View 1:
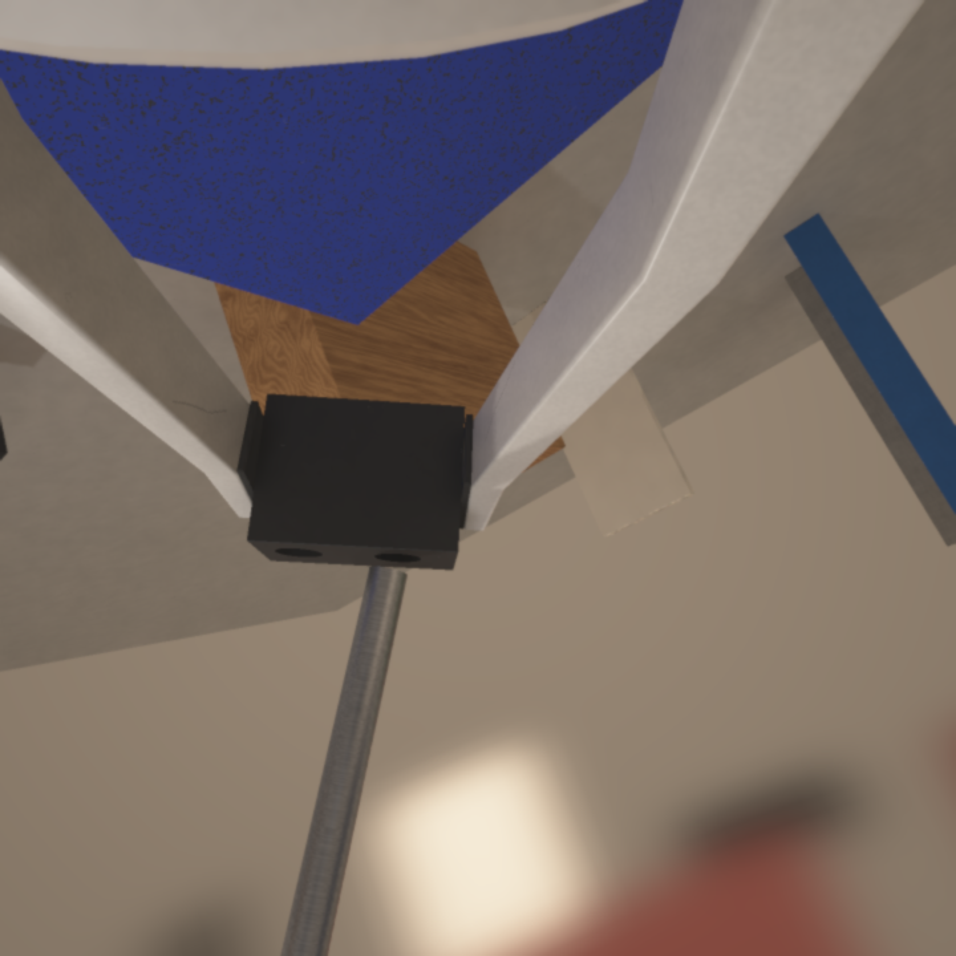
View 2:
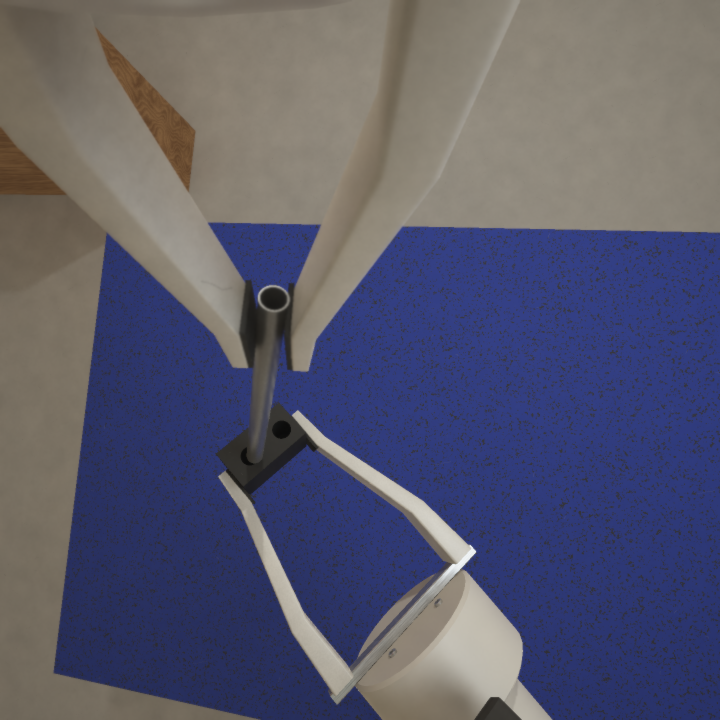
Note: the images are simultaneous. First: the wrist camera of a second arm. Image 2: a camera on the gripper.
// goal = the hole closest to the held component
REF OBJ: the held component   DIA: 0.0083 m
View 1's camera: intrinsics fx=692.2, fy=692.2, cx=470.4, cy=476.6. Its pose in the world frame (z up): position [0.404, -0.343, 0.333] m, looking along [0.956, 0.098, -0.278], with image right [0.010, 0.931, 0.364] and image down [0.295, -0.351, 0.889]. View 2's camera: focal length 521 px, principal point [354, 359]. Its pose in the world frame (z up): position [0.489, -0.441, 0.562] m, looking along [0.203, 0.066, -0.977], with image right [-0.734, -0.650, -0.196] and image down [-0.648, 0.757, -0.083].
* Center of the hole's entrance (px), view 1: [397, 557]
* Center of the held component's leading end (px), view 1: [388, 571]
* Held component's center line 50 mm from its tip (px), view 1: [331, 829]
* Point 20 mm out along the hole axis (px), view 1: [391, 652]
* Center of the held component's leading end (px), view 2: [254, 455]
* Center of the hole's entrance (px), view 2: [250, 455]
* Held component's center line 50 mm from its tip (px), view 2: [258, 423]
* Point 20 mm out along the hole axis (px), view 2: [246, 447]
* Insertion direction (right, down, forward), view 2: [-0.08, 0.38, 0.92]
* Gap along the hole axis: 3.4 mm
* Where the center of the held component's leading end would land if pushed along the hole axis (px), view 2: [255, 456]
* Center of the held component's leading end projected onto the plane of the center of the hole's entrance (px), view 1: [389, 555]
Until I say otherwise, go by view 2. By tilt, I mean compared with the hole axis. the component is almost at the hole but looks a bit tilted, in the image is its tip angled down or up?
its tip is angled down.
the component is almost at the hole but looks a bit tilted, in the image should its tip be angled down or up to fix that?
its tip should be angled up.
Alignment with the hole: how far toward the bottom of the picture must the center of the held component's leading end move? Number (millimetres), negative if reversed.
-0.5
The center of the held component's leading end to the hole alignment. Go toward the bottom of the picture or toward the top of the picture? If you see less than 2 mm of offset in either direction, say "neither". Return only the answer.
neither
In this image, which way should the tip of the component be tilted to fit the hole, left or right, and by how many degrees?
Right, 7 degrees
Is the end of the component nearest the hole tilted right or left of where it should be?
left
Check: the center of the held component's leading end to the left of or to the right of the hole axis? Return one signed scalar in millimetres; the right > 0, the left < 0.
+2.7
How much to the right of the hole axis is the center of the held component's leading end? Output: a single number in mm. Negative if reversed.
+2.7
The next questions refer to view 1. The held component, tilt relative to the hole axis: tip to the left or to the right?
Right
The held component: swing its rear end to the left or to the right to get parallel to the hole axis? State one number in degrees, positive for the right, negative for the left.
+8
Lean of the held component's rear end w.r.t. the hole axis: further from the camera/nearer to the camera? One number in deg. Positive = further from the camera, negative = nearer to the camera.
-1
